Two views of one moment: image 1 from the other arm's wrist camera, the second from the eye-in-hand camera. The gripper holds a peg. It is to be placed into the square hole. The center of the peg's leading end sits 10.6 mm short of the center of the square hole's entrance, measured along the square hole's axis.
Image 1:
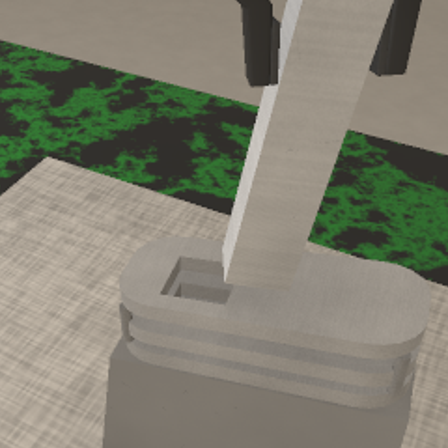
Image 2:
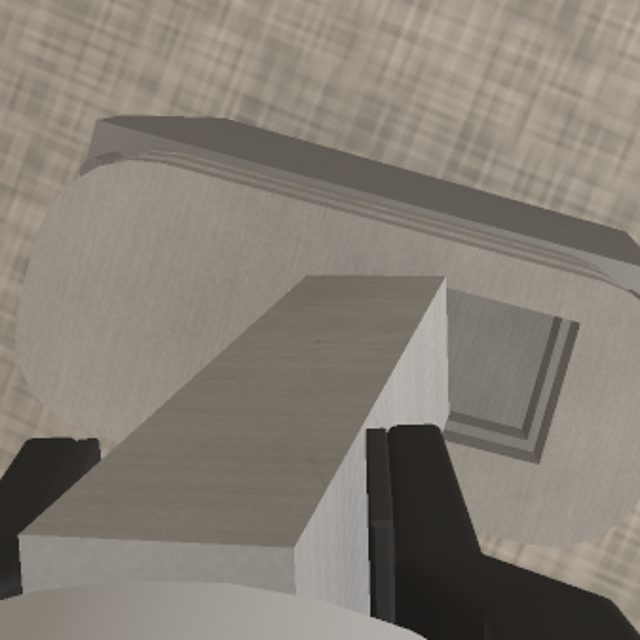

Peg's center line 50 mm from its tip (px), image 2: (306, 453)
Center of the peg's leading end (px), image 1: (254, 269)
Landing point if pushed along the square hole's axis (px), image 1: (253, 291)
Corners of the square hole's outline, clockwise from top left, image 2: (435, 284), (580, 322), (539, 464), (395, 427)
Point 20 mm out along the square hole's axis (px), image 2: (502, 407)
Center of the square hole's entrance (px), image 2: (488, 375)
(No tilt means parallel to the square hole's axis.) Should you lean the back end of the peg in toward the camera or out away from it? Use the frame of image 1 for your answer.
toward
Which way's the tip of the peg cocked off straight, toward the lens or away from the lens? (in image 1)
Toward
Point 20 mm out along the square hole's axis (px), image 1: (201, 237)
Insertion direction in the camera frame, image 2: [-0.04, -0.10, 0.99]
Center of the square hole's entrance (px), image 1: (201, 279)
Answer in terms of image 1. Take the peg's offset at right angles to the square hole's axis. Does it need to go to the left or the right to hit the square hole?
left
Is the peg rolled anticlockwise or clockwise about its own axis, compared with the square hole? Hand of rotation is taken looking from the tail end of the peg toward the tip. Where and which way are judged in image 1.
Anticlockwise
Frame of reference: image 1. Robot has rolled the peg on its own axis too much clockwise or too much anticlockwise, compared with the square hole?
anticlockwise
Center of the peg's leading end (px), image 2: (377, 344)
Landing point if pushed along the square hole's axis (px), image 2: (376, 330)
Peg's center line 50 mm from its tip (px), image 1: (292, 144)
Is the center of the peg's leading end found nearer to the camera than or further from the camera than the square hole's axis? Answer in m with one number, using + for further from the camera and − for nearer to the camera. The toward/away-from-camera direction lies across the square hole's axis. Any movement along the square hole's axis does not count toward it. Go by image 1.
-0.0077
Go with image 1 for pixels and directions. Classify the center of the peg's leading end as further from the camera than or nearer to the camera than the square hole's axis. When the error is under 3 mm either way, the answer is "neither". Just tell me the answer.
Nearer
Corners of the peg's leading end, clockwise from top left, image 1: (222, 248), (282, 256), (288, 291), (224, 283)
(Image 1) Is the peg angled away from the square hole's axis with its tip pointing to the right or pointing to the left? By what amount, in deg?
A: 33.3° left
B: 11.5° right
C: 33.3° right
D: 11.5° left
D
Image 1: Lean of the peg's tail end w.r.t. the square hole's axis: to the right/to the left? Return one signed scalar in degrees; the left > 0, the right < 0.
-11.5
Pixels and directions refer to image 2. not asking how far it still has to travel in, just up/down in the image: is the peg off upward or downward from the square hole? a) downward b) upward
b
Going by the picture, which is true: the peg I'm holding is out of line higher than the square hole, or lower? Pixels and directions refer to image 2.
higher
